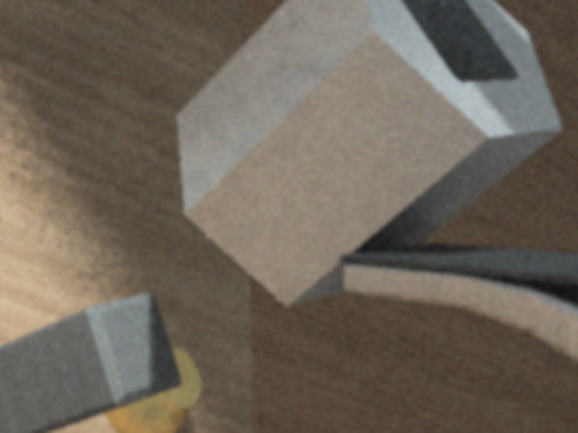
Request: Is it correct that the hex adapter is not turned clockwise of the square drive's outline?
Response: No

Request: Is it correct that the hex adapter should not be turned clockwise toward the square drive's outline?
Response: Yes

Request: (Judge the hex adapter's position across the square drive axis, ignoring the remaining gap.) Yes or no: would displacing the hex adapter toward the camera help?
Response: Yes

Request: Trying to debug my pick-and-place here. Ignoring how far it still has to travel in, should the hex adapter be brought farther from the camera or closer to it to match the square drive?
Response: Closer

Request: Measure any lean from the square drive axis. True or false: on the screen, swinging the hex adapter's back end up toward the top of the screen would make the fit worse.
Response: True

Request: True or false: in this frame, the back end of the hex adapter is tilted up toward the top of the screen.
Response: True

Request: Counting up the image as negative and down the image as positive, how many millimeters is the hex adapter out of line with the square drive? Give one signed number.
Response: -10 mm
